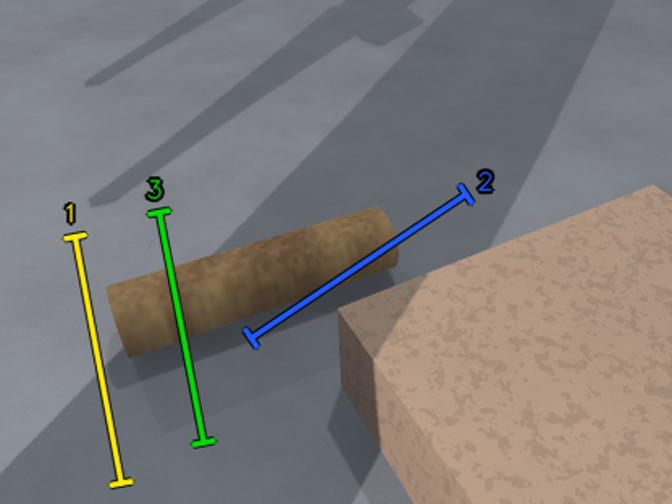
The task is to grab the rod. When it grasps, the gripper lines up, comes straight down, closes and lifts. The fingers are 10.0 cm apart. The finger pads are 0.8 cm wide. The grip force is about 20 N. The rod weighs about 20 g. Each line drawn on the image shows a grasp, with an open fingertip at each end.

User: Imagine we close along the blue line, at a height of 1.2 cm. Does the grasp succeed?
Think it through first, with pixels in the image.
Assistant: Open fingertips: [251, 338] and [465, 194]
Way in: clear.
The fingers overlap it by 1.0 cm from their tips.
They meet a corner or a slope.
That's too steep for friction to hold.
Answer: No
